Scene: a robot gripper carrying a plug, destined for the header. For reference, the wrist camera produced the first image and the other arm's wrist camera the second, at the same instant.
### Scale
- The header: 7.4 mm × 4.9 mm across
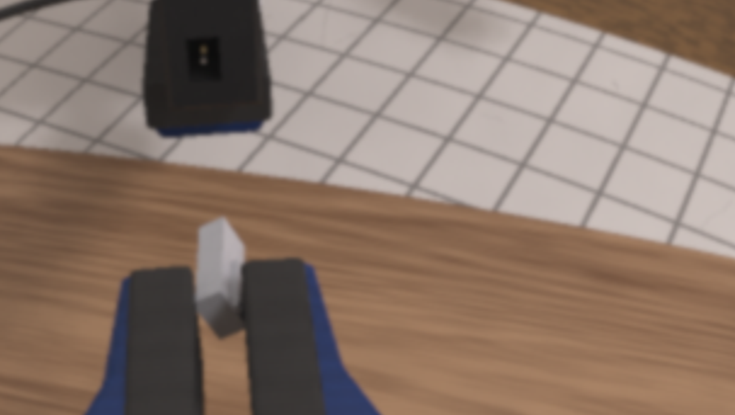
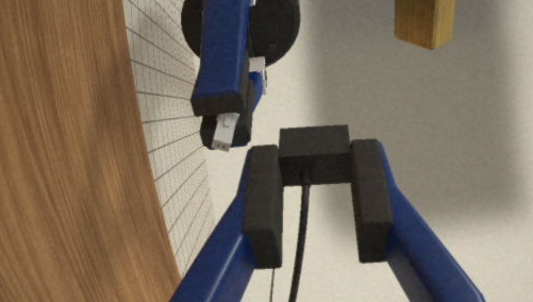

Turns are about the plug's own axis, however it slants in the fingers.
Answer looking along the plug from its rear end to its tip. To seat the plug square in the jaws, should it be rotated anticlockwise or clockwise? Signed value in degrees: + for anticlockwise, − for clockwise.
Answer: -25.9

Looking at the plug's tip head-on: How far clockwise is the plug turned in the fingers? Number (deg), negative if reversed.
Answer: 25.9

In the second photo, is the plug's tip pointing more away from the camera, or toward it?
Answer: Toward

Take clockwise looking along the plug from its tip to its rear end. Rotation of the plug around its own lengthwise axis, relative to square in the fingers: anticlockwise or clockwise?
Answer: Clockwise

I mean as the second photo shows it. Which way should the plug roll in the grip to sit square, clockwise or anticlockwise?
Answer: Anticlockwise
